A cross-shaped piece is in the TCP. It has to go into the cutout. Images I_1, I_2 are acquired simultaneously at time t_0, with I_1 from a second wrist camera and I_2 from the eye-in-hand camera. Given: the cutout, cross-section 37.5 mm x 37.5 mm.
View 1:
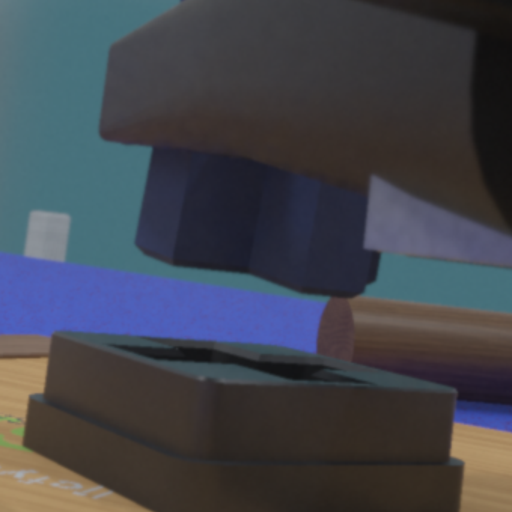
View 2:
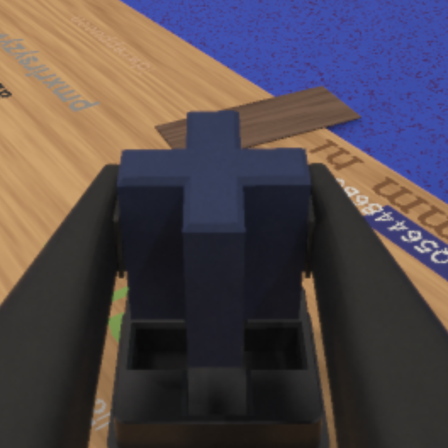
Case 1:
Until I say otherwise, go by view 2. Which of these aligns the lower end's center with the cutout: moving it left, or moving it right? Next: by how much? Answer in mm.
0 mm
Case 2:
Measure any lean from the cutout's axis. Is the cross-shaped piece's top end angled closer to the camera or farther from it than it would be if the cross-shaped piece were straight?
It's angled closer to the camera.
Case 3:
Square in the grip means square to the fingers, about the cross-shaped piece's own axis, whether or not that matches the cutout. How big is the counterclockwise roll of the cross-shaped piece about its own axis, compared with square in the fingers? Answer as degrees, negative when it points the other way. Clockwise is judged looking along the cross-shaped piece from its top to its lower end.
1
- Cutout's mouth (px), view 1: [248, 358]
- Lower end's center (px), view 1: [257, 271]
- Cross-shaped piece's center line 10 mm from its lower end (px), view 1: [270, 202]
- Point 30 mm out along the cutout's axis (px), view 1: [274, 148]
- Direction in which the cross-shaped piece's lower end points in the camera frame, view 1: [-0.18, 0.98, -0.03]
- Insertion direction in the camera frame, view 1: [-0.12, 0.99, -0.12]
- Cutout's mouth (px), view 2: [216, 345]
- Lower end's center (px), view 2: [214, 304]
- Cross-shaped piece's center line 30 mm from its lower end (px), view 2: [213, 200]
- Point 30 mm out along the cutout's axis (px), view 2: [215, 239]
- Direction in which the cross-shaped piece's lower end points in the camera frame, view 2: [0.03, 0.77, 0.64]
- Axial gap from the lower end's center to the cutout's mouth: 12 mm
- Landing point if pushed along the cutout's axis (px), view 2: [215, 344]
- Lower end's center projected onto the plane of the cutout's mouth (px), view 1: [246, 358]
